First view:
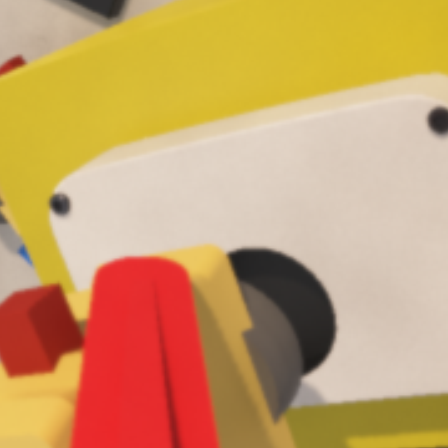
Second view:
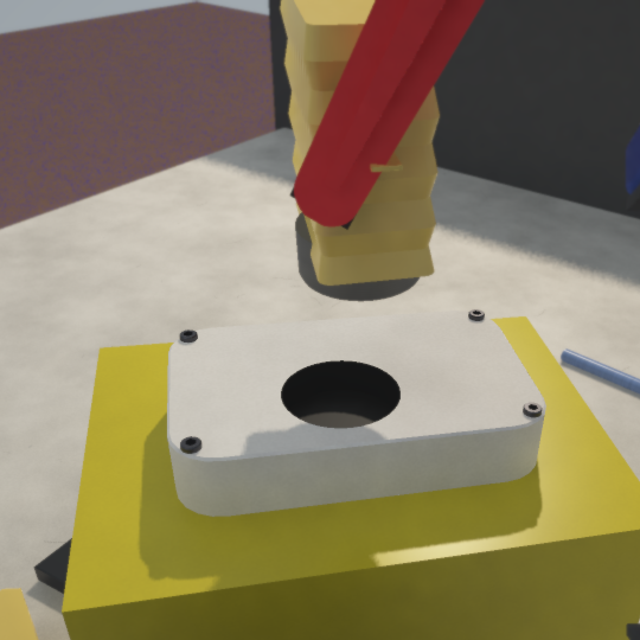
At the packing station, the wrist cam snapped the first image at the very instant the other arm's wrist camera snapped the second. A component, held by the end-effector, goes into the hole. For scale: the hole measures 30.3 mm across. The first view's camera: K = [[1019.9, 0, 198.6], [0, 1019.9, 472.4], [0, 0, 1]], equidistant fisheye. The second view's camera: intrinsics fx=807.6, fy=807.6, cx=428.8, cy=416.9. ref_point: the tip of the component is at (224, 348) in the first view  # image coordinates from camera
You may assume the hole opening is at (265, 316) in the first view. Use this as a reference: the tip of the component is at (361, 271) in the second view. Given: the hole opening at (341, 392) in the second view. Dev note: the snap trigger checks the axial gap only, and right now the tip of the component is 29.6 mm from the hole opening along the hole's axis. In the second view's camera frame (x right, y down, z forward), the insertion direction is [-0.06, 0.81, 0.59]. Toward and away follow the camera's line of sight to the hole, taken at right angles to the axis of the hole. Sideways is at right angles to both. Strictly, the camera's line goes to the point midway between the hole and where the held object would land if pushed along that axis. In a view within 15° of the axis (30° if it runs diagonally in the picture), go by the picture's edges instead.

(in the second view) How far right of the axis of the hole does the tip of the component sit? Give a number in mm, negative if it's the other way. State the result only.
5.0

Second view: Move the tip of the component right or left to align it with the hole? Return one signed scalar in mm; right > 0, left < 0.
-5.0

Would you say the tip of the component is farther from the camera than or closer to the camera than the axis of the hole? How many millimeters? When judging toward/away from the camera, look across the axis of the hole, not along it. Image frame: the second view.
Farther, 8.4 mm

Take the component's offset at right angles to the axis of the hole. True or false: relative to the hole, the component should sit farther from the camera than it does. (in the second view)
False

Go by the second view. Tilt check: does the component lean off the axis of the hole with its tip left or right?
Right

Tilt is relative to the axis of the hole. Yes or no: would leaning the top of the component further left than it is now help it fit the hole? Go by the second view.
no
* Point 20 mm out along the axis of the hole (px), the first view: (227, 362)
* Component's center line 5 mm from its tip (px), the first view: (212, 362)
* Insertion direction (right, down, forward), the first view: [0.40, -0.56, 0.73]
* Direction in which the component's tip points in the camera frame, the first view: [0.43, -0.58, 0.70]
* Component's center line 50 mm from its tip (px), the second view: (355, 50)
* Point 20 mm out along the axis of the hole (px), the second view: (340, 323)
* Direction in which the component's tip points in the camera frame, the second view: [-0.03, 0.79, 0.62]
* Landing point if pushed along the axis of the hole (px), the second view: (360, 374)
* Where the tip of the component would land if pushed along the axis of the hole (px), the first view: (282, 278)
